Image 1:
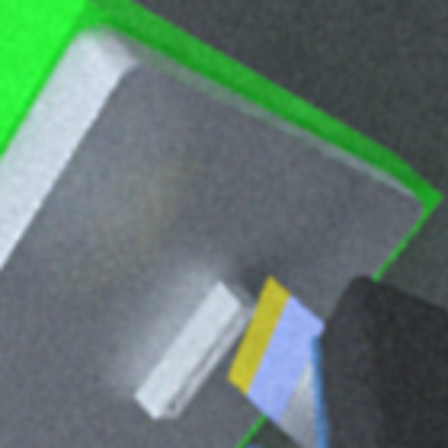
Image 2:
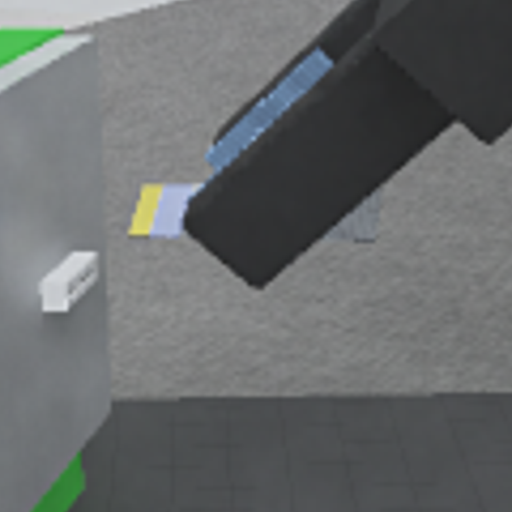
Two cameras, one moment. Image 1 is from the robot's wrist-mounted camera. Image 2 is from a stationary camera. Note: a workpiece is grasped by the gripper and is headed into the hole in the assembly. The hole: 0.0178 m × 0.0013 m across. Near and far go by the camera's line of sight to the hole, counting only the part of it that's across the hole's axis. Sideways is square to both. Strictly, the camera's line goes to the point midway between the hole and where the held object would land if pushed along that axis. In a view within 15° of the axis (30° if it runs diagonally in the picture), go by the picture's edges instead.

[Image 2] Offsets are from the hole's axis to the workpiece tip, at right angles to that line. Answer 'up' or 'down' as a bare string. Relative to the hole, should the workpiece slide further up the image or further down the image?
down
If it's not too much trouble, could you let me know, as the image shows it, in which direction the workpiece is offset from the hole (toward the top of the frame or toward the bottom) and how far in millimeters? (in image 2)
Toward the top of the frame, 14 mm
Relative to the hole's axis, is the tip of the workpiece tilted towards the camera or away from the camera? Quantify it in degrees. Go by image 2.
3° towards
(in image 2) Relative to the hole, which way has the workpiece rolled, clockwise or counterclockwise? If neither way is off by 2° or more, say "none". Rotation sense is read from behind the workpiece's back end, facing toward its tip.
Counterclockwise
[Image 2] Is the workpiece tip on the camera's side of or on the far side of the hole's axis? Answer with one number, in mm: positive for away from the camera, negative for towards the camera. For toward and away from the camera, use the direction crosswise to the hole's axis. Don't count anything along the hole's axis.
+9
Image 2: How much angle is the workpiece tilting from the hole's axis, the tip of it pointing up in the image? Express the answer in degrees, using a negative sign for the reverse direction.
-1
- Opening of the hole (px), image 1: (207, 363)
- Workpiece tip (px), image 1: (249, 328)
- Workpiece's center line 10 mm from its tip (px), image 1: (301, 376)
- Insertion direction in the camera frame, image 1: [-0.63, -0.69, 0.36]
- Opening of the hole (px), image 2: (83, 281)
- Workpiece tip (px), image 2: (136, 210)
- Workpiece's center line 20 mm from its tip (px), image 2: (236, 212)
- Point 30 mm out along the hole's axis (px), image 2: (232, 288)
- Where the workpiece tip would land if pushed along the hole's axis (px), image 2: (98, 209)
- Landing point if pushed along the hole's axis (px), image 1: (211, 290)
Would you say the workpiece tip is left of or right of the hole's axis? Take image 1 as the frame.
Right
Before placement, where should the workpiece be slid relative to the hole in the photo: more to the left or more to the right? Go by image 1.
It should be slid more to the left.
